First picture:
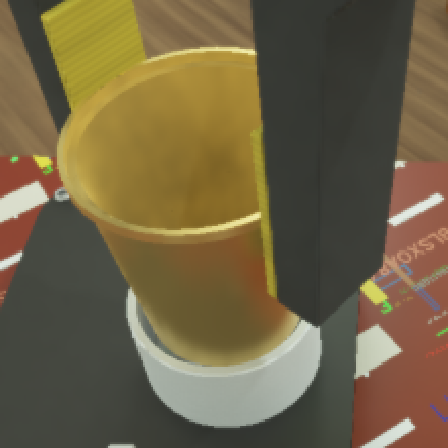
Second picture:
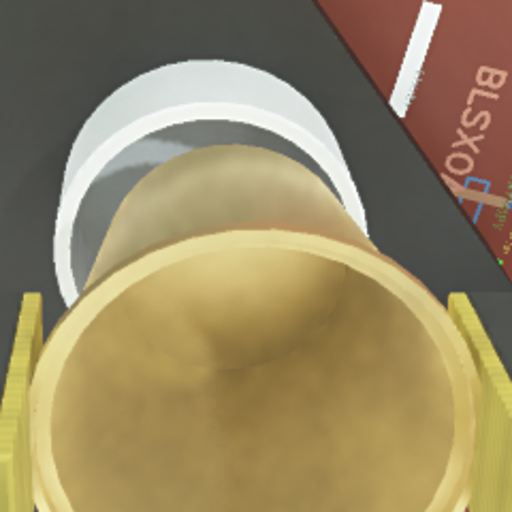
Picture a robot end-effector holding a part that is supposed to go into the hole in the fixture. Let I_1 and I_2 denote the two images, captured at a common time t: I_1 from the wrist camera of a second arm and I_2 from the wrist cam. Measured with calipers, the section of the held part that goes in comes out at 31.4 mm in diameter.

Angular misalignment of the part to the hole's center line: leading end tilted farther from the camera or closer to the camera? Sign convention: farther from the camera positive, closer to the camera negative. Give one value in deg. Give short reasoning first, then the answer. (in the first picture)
If it were straight, the part would be seen about 38° from end-on
It's seen about 38° from end-on
Its rear end leans 38 - 38 = 0°
Answer: 0
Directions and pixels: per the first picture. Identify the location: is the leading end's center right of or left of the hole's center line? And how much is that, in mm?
right, 0.6 mm
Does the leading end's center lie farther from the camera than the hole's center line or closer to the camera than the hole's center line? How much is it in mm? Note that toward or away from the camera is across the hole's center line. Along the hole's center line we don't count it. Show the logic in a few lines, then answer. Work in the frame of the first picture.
The first picture: leading end at (225, 301), hole at (221, 293)
The second picture: leading end at (228, 262), hole at (210, 253)
Let g be the gap along the axis, d the offset away from the first picture's camera, and s the offset to the right in the first picture
s ≈ 0.6 mm
In the first picture it looks -1.6 mm out along the axis: 0.63 g + 0.78 d = -1.6
In the second picture it looks 1.3 mm out along the axis: 0.39 g - 0.63 d - 0.67 s = 1.3
Solving: g = 0.5 mm, d = -2.4 mm
Answer: closer, 2.4 mm
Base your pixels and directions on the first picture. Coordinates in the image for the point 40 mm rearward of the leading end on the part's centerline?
(198, 149)
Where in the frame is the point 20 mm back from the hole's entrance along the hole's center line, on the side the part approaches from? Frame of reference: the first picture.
(209, 226)
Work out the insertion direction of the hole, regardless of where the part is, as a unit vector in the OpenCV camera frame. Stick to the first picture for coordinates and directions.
[0.11, 0.61, 0.79]
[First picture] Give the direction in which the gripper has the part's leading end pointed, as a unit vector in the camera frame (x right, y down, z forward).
[0.11, 0.61, 0.79]
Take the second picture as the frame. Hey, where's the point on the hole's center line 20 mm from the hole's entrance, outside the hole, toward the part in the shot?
(218, 323)
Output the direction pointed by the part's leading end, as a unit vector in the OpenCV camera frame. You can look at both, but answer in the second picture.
[0.00, -0.36, 0.93]
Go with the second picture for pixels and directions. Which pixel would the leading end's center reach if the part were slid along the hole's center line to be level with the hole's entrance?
(228, 261)
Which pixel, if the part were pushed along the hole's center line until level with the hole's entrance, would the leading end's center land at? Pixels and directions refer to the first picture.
(226, 302)
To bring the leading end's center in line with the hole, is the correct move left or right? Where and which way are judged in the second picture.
left
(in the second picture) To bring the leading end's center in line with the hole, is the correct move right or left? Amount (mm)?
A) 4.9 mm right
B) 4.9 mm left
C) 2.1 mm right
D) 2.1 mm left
D
